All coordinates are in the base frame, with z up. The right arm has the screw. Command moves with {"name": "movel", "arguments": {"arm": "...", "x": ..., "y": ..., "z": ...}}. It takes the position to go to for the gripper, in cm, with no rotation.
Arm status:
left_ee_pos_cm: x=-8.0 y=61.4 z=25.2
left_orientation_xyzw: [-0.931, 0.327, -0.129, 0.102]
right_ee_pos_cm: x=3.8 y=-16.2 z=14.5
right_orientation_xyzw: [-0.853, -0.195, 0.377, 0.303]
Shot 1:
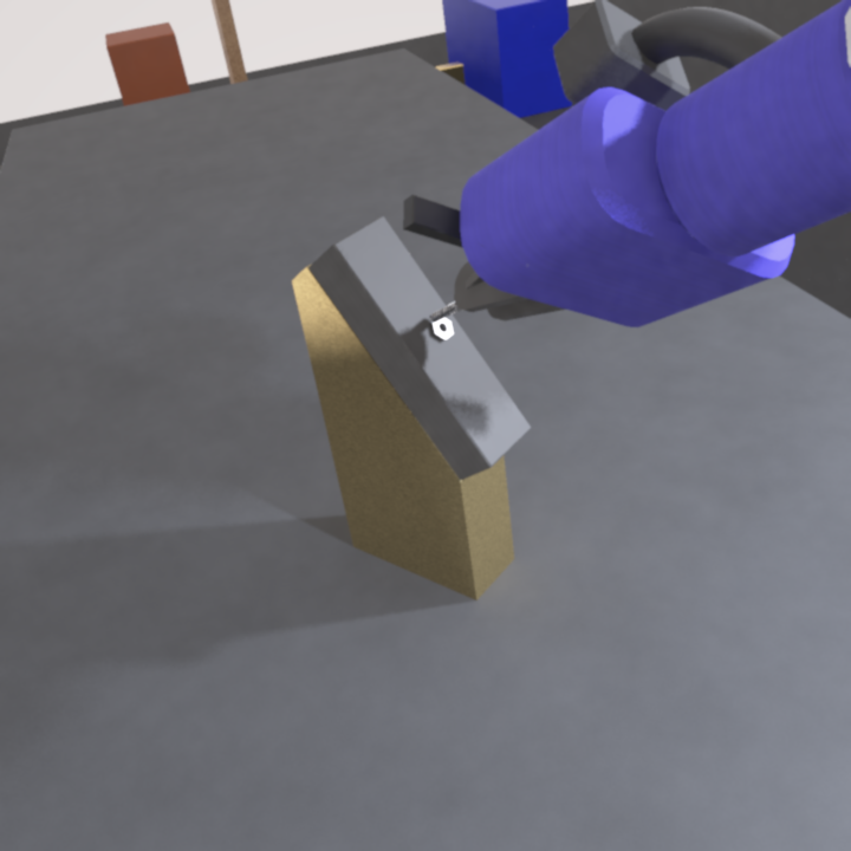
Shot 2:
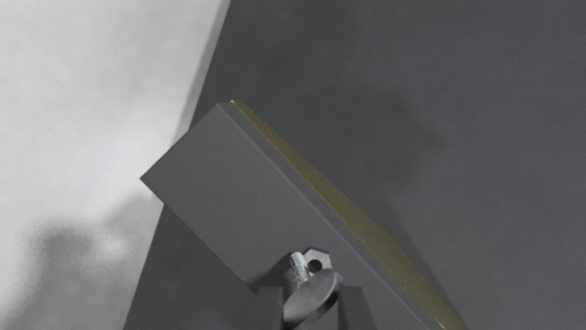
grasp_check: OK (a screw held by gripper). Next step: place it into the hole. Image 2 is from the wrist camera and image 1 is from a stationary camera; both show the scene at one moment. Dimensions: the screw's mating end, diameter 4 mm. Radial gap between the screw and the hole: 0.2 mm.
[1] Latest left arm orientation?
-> [-0.931, 0.327, -0.129, 0.102]
